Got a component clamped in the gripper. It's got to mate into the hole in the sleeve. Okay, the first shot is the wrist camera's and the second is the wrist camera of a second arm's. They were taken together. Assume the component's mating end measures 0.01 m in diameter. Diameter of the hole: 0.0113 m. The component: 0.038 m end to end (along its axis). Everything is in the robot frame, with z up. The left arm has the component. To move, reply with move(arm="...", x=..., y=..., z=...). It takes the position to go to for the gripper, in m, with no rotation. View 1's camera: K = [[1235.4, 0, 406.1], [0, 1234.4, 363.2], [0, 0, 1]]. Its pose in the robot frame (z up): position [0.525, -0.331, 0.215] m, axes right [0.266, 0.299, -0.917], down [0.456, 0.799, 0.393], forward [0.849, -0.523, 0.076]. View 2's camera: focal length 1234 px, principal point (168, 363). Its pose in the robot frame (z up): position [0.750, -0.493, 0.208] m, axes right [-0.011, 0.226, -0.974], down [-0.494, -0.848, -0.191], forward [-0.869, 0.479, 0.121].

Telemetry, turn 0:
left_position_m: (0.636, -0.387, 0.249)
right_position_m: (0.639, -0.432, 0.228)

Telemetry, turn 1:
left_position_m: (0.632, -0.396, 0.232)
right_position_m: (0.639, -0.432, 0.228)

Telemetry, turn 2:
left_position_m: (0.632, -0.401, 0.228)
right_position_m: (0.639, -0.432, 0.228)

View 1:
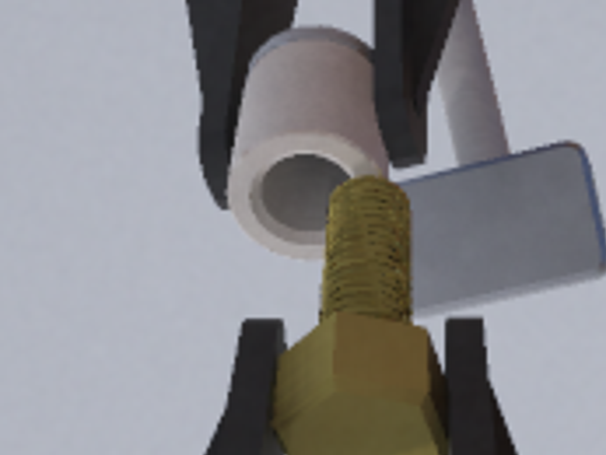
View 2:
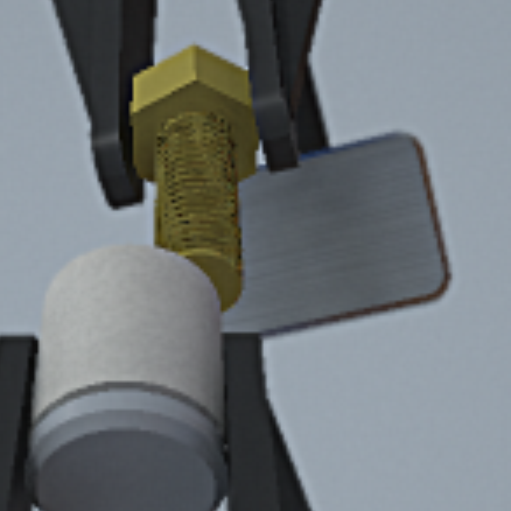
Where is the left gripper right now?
(0.632, -0.401, 0.228)
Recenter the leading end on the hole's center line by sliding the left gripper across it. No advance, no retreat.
move(arm="left", x=0.630, y=-0.403, z=0.235)
